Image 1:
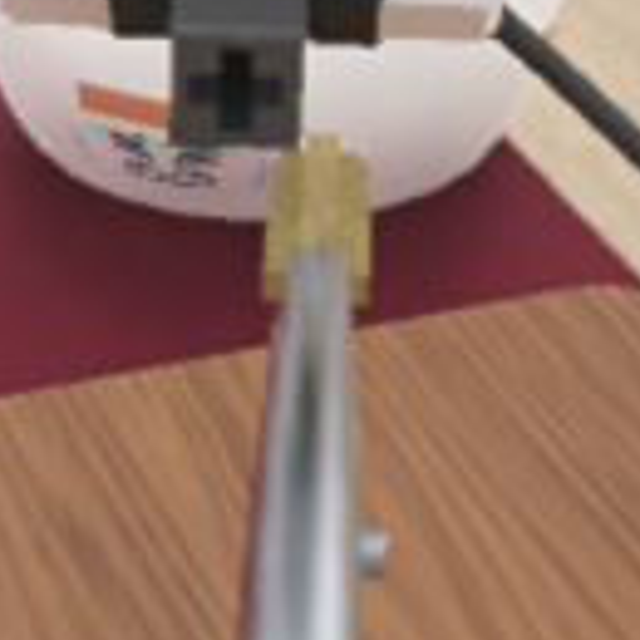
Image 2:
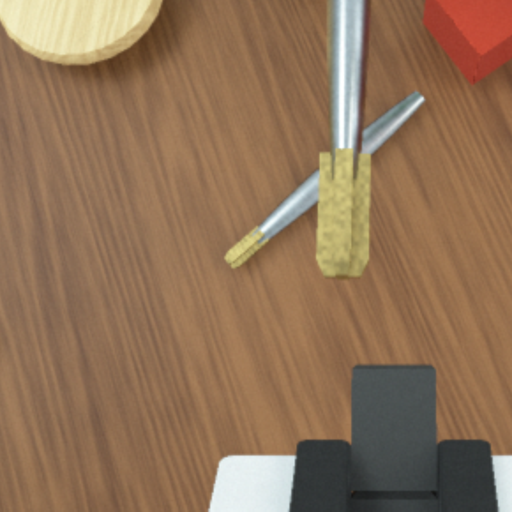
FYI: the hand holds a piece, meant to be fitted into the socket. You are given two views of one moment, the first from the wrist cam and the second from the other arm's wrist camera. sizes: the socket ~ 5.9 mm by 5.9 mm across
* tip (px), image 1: (321, 160)
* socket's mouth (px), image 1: (235, 91)
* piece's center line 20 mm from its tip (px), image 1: (312, 356)
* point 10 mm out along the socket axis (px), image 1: (227, 164)
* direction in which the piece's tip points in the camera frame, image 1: [0.03, -0.45, 0.89]
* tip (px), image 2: (342, 277)
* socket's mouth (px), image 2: (393, 364)
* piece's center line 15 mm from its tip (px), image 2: (345, 143)
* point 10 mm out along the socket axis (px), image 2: (393, 267)
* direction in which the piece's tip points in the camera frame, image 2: [0.00, 0.94, -0.35]
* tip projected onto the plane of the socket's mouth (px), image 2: (341, 364)
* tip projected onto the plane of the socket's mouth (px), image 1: (323, 95)

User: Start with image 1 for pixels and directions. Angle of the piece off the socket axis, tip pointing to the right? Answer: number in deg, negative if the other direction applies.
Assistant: 0

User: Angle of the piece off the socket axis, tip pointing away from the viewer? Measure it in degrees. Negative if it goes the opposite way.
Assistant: -3

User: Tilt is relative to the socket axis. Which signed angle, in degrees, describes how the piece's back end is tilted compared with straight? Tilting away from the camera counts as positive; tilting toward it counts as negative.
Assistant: +3°

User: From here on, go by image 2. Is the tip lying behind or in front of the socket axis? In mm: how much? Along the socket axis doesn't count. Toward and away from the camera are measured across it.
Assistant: behind, 0.2 mm

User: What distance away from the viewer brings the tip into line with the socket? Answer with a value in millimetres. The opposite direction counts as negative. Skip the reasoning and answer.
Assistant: -0.2
